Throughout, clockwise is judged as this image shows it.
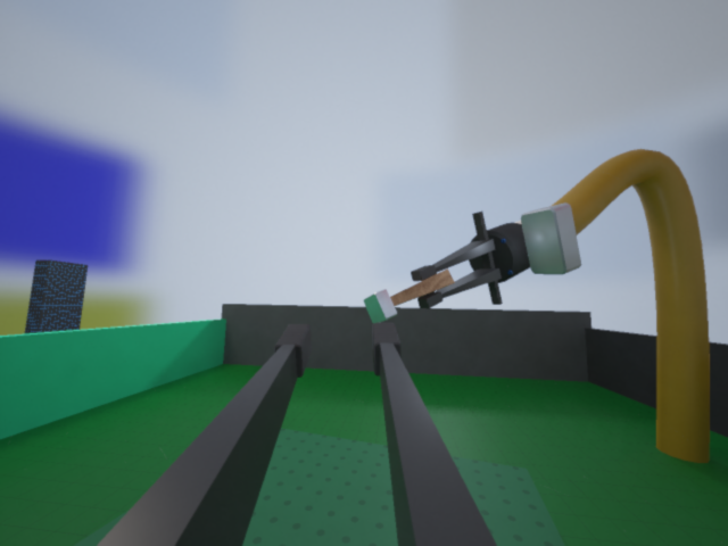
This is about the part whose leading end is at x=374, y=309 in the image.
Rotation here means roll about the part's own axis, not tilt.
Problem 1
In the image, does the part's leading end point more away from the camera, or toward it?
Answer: Toward

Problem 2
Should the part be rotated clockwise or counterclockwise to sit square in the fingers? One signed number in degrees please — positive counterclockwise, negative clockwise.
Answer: -17.3
